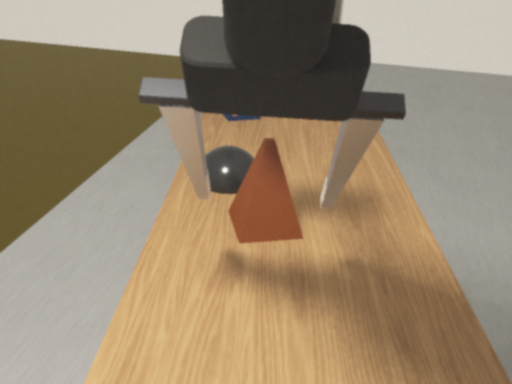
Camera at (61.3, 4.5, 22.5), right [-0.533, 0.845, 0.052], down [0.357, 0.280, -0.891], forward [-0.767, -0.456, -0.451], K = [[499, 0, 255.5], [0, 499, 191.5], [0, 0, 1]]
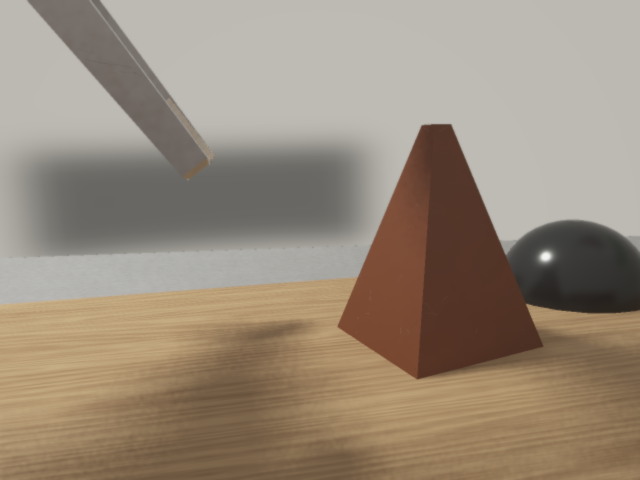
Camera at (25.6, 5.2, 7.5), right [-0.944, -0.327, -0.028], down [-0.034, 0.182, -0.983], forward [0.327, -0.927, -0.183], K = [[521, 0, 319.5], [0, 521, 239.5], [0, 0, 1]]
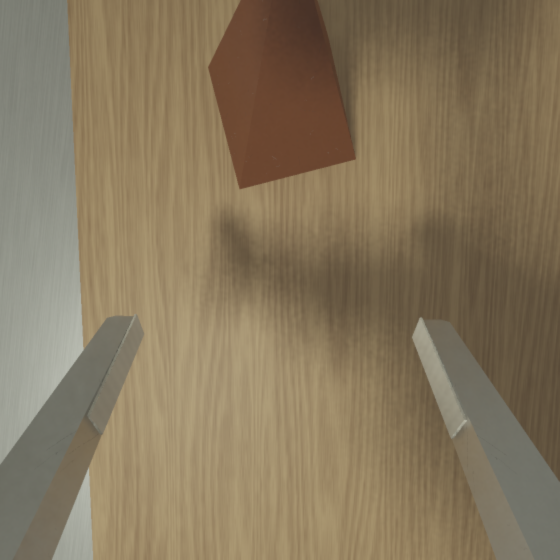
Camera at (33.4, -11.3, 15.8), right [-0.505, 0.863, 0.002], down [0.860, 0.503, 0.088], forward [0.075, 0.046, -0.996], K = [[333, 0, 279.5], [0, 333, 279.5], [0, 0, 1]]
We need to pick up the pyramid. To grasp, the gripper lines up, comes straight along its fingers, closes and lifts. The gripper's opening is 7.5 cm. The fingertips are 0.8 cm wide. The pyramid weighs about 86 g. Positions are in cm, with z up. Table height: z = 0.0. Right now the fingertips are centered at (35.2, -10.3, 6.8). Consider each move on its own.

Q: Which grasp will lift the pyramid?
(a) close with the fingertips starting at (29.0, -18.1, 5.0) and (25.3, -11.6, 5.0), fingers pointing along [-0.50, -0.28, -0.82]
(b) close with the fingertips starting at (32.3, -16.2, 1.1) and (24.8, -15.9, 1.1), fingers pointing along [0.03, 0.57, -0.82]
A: (a)

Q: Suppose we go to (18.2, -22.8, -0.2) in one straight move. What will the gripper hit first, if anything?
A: The dome

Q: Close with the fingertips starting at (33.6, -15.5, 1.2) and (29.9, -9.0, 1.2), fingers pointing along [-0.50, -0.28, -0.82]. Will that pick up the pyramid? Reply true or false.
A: false

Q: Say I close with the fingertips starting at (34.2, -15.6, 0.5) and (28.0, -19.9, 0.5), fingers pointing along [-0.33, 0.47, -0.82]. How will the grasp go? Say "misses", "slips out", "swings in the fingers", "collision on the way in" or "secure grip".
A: misses
